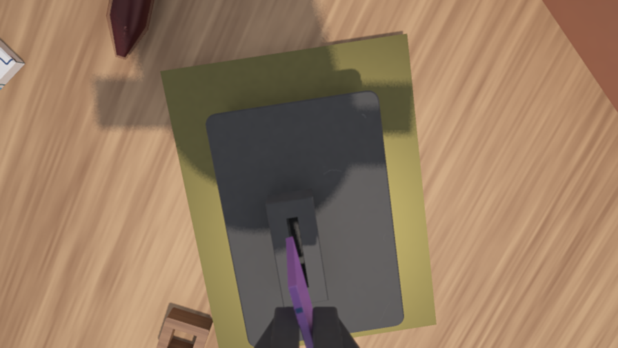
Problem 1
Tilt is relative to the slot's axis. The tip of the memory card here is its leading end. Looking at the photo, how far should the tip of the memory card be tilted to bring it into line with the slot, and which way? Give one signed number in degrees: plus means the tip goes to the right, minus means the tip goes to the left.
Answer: 2°

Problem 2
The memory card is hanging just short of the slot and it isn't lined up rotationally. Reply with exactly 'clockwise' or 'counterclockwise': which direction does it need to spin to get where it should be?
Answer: clockwise

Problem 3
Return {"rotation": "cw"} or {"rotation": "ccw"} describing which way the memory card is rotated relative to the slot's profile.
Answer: {"rotation": "ccw"}

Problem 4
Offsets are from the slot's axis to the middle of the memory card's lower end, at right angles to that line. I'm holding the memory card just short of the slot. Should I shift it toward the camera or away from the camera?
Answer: I should shift it toward the camera.

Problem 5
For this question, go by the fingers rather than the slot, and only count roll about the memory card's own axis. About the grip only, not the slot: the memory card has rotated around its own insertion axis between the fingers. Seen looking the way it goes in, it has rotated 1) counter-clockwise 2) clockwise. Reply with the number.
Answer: 1

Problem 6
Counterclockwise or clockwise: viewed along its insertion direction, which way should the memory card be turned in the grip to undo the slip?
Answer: It should be turned clockwise in the grip.
